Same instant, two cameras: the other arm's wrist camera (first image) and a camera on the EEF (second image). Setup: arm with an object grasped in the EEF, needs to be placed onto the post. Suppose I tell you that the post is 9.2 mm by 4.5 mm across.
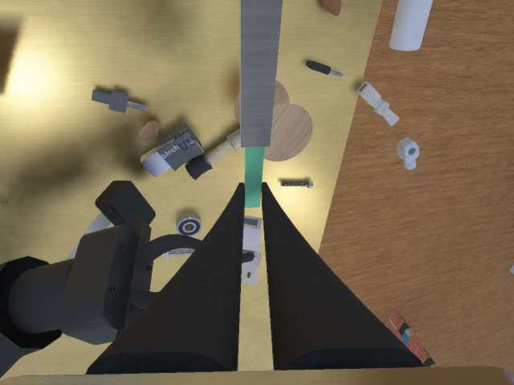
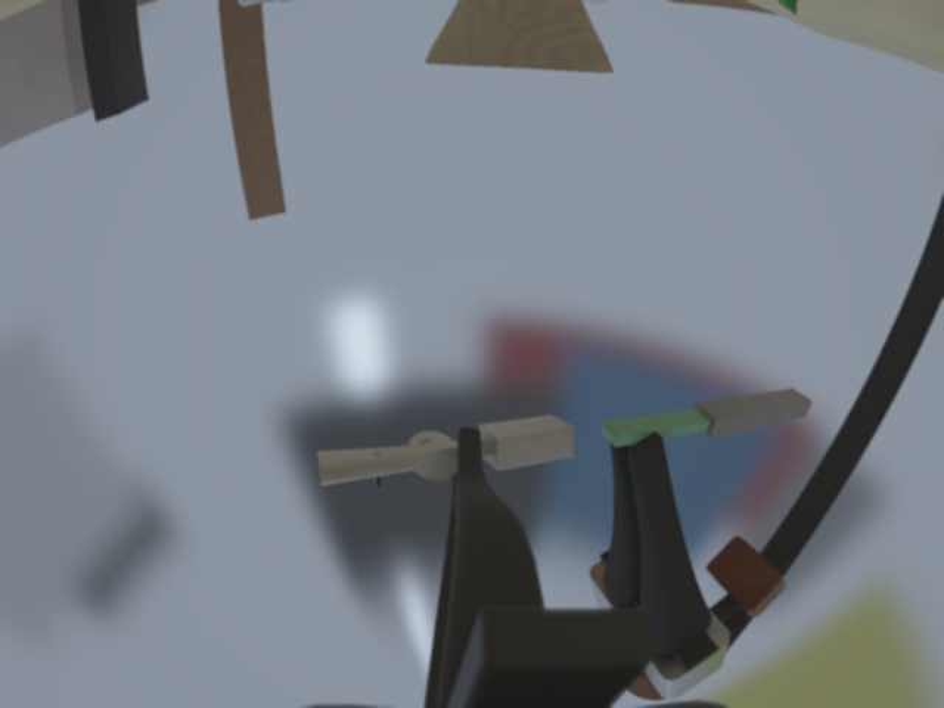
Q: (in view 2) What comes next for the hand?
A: Swing the object's tail end 2.6 degrees toward the top of the picture and 3.1 degrees nearer to the camera, pivoting on its leading end. Twist it 16.9 degrees clockwise, as seen from its tail end. Shift the object 1.5 mm toward the bottom of the picture and 1.8 mm further from the camera. Then push it straight on.

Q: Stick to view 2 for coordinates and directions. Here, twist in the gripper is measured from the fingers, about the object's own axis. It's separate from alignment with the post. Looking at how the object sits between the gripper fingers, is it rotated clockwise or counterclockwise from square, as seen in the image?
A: Counterclockwise

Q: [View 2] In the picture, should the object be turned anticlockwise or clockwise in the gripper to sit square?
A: clockwise

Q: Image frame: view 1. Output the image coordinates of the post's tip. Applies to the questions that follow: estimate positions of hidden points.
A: (252, 205)

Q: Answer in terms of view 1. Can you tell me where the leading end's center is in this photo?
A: (250, 221)

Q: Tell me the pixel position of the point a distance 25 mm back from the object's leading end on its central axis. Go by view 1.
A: (250, 244)

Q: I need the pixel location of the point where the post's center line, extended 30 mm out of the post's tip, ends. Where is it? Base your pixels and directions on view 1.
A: (250, 233)

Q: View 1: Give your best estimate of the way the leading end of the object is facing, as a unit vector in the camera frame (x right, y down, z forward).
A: [0.02, -0.71, -0.71]

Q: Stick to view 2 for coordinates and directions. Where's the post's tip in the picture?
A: (607, 434)

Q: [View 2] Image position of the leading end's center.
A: (562, 435)

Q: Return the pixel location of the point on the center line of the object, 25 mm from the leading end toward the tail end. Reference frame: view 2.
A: (488, 447)

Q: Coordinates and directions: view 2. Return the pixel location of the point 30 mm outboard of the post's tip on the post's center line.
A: (529, 443)

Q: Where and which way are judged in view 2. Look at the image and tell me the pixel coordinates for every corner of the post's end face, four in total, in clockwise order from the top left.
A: (602, 425), (613, 437), (611, 442), (600, 431)

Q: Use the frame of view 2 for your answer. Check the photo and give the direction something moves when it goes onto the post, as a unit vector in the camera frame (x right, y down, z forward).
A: [0.93, -0.02, 0.37]

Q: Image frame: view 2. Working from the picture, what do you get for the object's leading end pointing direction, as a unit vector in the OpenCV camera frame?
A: [0.94, -0.07, 0.32]

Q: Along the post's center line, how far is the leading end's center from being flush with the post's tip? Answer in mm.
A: 19.2 mm

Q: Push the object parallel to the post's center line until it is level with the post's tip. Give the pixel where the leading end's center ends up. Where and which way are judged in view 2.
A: (610, 429)

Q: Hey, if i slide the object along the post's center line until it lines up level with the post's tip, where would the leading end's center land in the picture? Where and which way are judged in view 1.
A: (250, 202)
